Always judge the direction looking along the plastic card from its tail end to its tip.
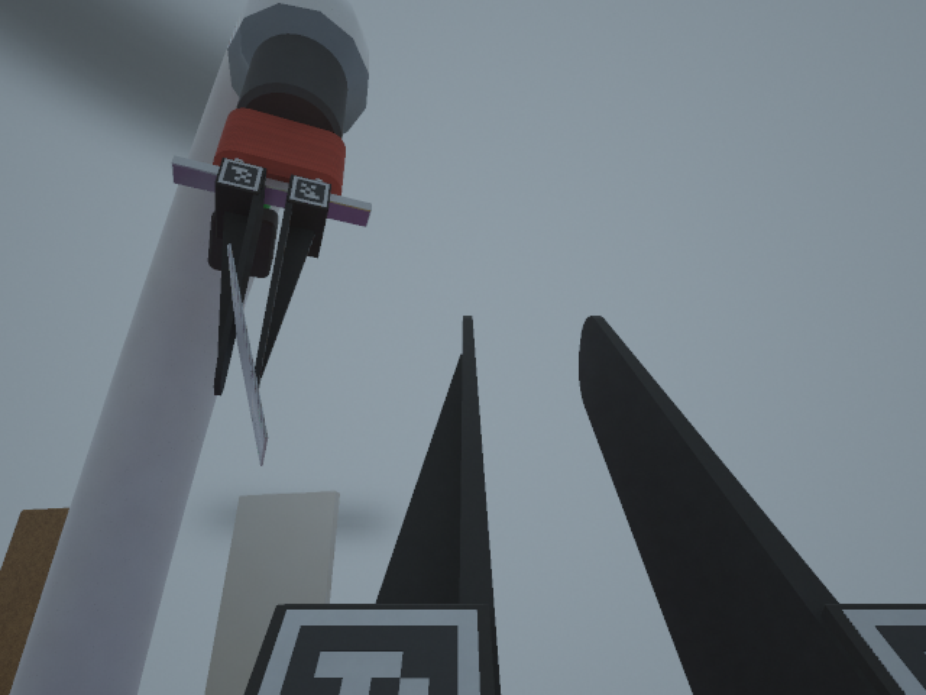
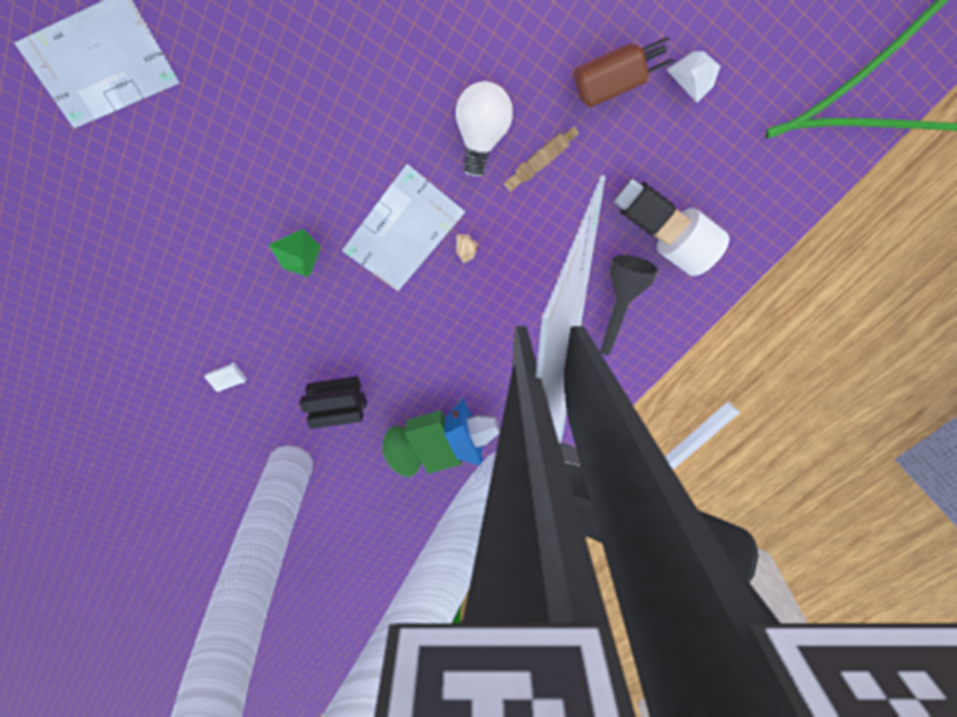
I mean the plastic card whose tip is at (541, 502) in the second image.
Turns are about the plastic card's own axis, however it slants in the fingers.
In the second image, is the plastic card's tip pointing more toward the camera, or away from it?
Away
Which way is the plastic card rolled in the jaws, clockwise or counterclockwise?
Clockwise
